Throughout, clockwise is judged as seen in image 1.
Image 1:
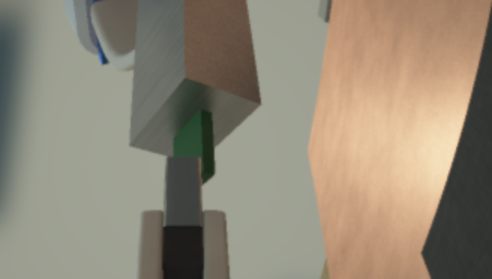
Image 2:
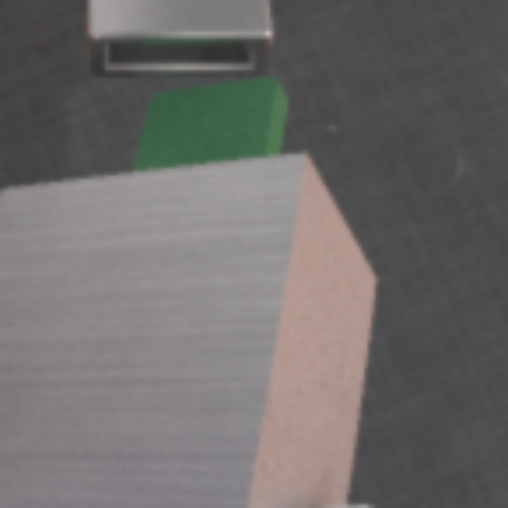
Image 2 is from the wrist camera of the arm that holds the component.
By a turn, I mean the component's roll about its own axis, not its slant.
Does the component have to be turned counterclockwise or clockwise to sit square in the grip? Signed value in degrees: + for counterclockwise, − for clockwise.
28

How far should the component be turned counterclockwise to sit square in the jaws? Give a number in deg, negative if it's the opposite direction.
28
